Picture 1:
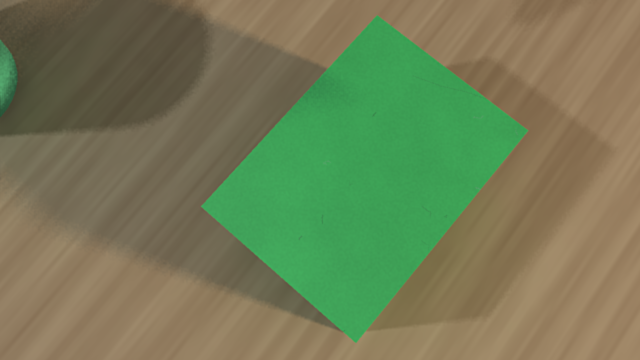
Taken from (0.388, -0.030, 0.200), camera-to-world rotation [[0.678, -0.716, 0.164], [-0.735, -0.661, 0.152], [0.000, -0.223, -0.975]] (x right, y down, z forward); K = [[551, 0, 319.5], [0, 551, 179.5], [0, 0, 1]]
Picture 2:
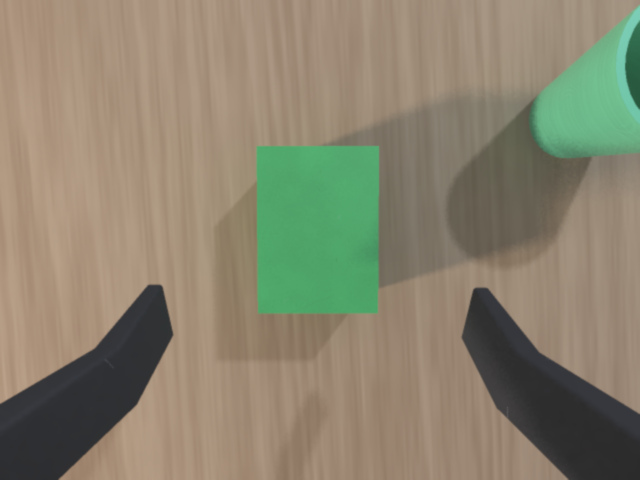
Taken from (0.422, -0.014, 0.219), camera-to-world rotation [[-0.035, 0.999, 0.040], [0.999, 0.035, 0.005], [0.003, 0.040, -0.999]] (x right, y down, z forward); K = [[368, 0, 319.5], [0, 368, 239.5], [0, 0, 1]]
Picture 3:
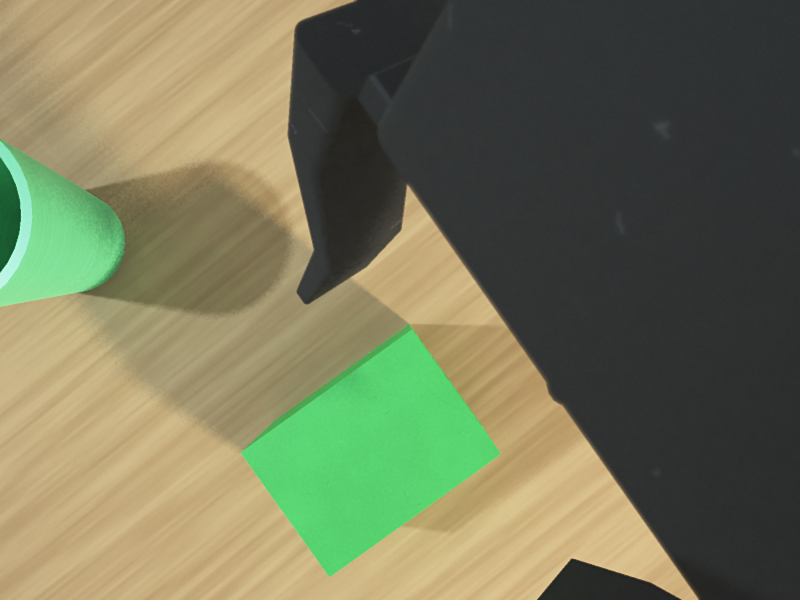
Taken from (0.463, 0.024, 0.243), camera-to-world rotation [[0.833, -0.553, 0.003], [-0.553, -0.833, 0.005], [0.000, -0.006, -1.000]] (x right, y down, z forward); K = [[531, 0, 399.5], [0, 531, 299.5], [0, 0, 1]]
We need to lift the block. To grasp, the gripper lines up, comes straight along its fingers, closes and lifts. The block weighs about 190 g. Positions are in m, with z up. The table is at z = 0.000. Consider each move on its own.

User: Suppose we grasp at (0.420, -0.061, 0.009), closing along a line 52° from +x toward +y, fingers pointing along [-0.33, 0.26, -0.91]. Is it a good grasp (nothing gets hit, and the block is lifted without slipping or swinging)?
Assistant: No.

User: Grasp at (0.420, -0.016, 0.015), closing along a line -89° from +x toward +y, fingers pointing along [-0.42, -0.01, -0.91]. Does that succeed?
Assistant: Yes.

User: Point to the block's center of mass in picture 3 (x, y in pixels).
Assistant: (374, 435)

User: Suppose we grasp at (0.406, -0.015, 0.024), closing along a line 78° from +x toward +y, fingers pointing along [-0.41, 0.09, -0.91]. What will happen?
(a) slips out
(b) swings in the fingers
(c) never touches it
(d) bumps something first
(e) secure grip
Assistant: e

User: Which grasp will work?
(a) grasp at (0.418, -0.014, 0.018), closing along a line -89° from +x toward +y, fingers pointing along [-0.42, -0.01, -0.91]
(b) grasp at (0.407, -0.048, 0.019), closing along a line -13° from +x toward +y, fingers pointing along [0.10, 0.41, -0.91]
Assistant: (a)

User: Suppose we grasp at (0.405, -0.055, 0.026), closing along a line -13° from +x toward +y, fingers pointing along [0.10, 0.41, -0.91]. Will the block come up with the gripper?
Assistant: No.

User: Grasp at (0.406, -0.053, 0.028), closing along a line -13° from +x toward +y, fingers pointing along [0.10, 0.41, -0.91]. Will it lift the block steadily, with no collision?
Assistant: No.

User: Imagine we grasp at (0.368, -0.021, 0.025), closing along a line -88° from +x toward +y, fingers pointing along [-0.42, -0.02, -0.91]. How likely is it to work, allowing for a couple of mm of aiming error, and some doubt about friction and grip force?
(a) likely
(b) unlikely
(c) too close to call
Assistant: c

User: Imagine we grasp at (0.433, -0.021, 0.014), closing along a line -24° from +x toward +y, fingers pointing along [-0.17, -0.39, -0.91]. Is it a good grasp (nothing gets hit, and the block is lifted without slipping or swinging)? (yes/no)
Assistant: no

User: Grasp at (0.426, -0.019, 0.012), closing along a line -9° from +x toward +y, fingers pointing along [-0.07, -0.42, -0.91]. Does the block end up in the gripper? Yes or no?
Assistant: Yes

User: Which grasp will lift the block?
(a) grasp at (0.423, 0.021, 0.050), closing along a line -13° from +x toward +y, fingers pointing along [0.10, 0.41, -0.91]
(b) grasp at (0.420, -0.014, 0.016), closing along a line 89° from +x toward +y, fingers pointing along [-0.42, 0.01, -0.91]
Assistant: (b)

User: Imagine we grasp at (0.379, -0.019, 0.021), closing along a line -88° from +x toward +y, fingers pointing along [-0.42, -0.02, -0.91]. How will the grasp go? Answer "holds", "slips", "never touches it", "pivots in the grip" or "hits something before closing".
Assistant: holds
